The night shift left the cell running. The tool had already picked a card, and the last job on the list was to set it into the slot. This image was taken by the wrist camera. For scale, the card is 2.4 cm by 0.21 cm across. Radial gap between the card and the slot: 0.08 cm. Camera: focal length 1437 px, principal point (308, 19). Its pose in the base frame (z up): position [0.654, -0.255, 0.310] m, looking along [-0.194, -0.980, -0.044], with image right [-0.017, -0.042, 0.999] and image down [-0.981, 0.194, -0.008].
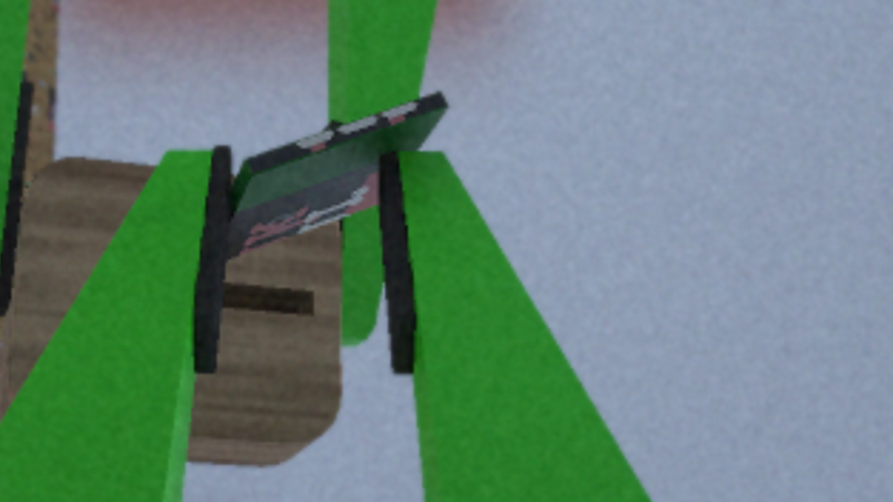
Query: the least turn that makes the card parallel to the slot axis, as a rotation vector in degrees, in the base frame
[4, -3, -2]

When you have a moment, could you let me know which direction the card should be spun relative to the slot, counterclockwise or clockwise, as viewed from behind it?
Clockwise

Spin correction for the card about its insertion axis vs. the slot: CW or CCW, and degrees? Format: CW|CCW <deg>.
CW 25

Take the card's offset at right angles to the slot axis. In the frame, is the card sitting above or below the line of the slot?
Above

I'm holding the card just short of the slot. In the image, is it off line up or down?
up

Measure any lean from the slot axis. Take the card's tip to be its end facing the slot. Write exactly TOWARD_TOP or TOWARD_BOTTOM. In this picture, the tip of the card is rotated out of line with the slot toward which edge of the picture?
TOWARD_TOP

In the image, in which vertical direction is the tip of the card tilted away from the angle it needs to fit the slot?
Up

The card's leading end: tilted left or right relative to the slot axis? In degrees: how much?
Right, 5°

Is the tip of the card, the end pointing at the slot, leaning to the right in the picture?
Yes

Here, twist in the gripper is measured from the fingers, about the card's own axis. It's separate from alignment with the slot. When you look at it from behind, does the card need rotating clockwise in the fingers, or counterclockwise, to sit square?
clockwise

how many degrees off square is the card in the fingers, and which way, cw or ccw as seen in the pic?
24° ccw

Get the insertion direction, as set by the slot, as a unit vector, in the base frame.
[-0.61, -0.72, -0.33]

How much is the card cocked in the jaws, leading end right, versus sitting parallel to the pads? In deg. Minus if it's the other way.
-11

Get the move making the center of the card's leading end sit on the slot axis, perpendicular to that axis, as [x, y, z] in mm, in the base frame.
[-0.9, 2.1, -2.9]
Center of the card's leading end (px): (293, 227)
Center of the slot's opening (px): (226, 295)
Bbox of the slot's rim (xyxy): [134, 273, 314, 316]
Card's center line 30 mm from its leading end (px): (345, 138)
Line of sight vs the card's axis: 22°
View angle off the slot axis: 22°
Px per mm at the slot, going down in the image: 7.0
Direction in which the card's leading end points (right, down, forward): [-0.20, 0.45, 0.87]
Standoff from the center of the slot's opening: 23.0 mm
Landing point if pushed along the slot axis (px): (248, 283)
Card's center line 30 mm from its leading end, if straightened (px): (370, 133)
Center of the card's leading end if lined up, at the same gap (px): (270, 240)
